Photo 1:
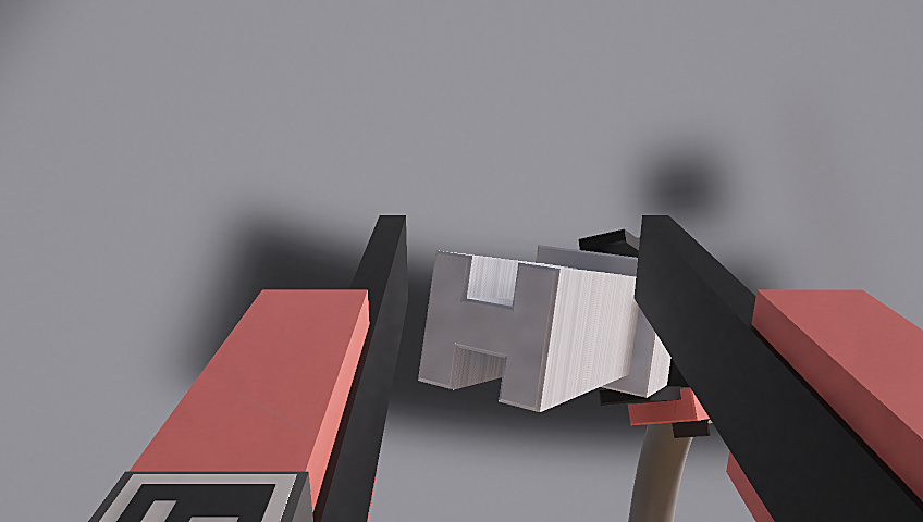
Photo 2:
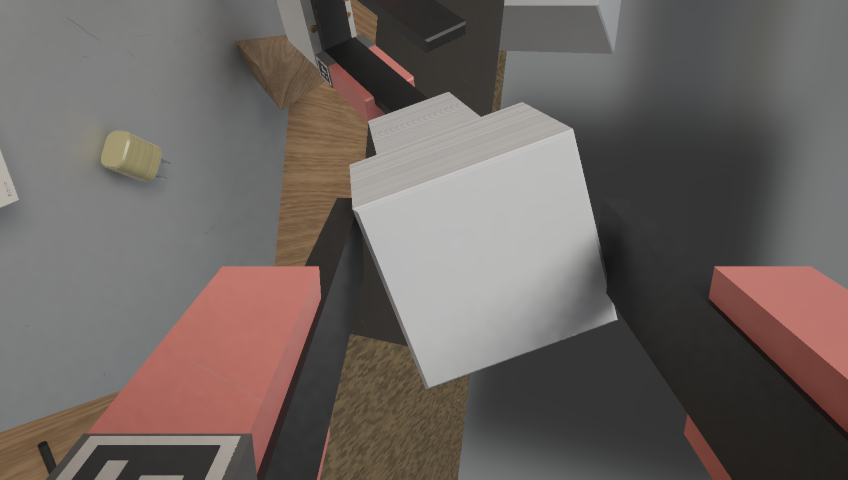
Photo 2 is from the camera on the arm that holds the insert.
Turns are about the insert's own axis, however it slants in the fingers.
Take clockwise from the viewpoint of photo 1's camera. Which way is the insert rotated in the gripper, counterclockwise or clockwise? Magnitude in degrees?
Clockwise, 18.6 degrees

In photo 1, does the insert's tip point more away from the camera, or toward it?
Toward

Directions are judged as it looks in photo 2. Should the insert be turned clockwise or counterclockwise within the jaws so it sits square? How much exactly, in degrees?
Clockwise, 18.6 degrees
